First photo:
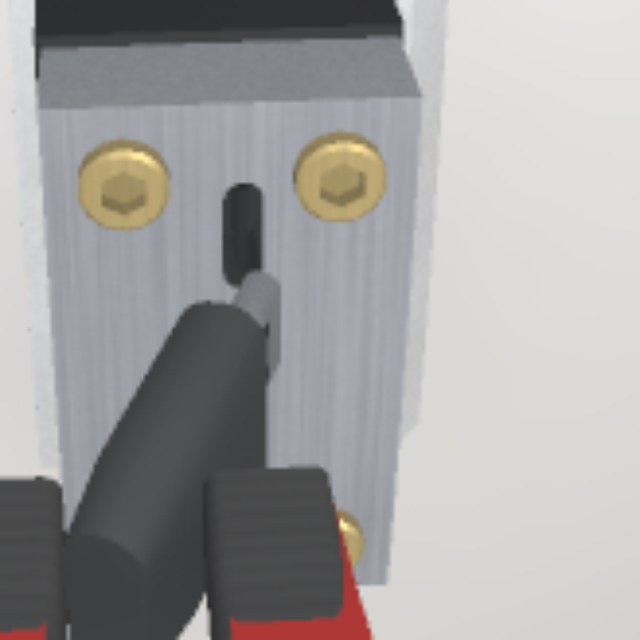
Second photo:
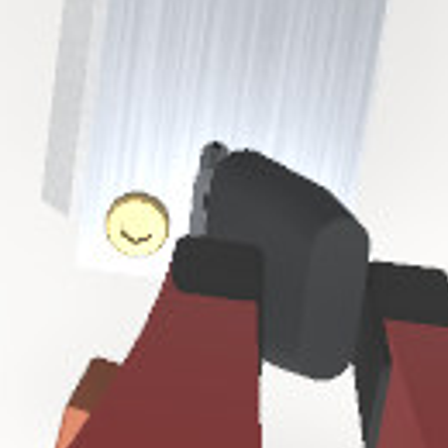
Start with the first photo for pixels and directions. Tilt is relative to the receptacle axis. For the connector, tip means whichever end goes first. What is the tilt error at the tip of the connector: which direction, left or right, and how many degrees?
Right, 25°

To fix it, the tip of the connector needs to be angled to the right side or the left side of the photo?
It needs to be angled to the left side.

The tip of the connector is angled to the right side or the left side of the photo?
It is angled to the right side.

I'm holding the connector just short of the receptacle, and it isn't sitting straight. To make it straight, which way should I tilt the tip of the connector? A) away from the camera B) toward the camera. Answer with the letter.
A

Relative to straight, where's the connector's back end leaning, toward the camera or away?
It's leaning away from the camera.
